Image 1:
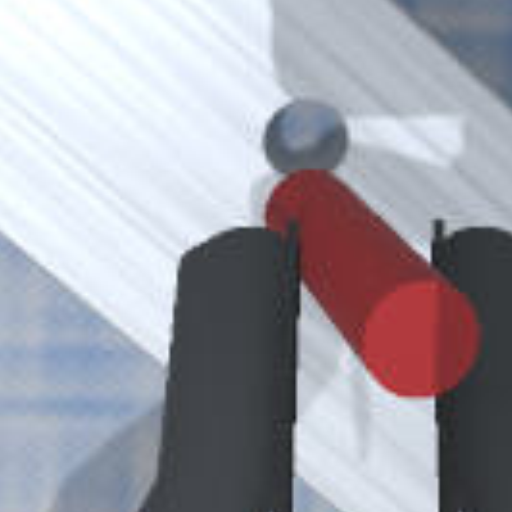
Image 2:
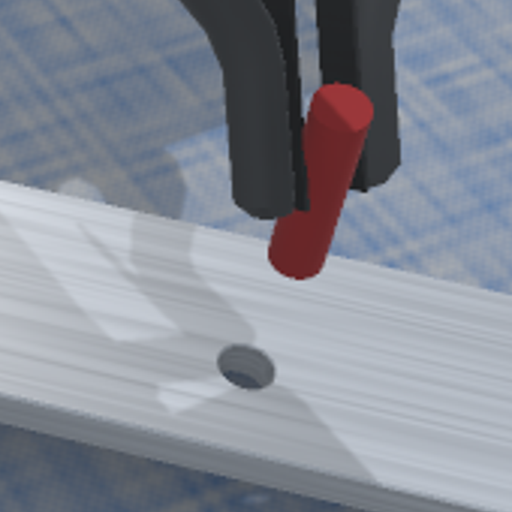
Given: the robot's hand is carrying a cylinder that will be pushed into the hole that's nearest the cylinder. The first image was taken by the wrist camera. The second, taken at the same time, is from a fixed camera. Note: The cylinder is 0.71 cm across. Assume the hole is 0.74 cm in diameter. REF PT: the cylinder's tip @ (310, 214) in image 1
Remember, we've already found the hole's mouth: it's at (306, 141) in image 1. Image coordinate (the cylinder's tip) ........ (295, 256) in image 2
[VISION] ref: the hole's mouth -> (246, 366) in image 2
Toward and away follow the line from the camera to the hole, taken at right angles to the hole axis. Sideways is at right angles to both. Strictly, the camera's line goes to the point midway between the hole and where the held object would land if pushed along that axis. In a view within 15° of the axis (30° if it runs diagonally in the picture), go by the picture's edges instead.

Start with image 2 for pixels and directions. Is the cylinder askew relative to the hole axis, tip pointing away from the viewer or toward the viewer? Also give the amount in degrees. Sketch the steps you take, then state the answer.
Tip at (295, 256)
30 mm back along its center line: (341, 109)
If it were straight, that would be at (356, 83)
The difference has a component of 26.8 px toward the viewer
At about 5.57 px/mm, that's 26.8 / 5.57 = 4.8 mm
Its back end leans asin(4.8 / 30) = 9° that way, so its tip points away from the viewer
So: 9 degrees away
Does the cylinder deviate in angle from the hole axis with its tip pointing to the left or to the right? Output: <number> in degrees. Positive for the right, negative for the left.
1
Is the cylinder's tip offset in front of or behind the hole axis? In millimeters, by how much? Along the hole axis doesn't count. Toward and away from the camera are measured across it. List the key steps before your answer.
Image 2: tip at (295, 256), hole at (246, 366)
Image 1: tip at (310, 214), hole at (306, 141)
Let g be the gap along the axis, d the offset away from image 2's camera, and s the offset to the right in image 2
s ≈ 1.2 mm
In image 2 it looks 15.1 mm out along the axis: 0.68 g + 0.73 d = 15.1
In image 1 it looks -1.1 mm across the axis (right is positive): -0.92 d - 0.39 s = -1.1
Solving: g = 21.5 mm, d = 0.7 mm
So: 0.7 mm behind
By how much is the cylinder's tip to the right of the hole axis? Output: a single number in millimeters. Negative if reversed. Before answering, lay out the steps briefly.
Tip at (295, 256), hole at (246, 366)
Gap along the axis ≈ 21.5 mm
Pushed straight in, it lands at (257, 366)
Its miss has a component of 9.7 px to the right
Scale that way ≈ 7.89 px/mm
Offset = 9.7 / 7.89 = 1.2 mm
So: 1.2
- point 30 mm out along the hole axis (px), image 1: (337, 260)
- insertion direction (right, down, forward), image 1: [-0.11, -0.17, 0.98]
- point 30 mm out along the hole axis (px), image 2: (301, 209)
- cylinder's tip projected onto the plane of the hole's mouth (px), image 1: (292, 135)
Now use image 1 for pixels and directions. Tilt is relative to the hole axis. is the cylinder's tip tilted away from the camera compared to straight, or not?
yes
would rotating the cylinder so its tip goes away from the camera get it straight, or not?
no
